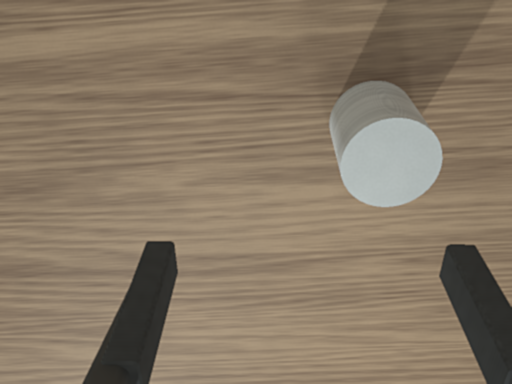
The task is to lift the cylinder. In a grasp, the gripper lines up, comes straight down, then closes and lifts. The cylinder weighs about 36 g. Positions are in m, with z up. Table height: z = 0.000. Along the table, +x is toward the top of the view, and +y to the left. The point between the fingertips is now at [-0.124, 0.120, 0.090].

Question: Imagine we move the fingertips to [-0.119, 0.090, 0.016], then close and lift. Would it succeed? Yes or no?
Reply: Yes

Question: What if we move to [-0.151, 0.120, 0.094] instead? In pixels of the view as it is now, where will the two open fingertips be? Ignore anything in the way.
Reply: [182, 337] and [427, 341]

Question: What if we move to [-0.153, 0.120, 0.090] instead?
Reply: [184, 332] and [422, 336]

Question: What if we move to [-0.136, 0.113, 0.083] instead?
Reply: [208, 273] and [450, 276]

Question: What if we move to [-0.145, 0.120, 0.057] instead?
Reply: [197, 244] and [401, 246]

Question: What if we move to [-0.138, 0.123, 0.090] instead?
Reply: [169, 295] and [420, 298]

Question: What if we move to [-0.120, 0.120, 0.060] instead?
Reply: [191, 190] and [415, 192]

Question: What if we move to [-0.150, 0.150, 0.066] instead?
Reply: [108, 270] and [315, 273]
